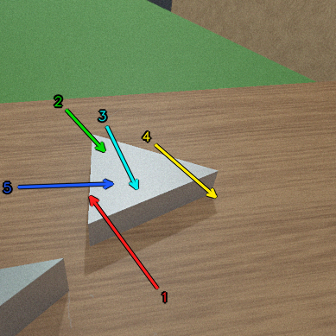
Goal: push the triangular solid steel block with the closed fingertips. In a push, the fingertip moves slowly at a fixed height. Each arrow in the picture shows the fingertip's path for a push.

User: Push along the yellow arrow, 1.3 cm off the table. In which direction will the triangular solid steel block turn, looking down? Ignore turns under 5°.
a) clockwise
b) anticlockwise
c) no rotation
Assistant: a
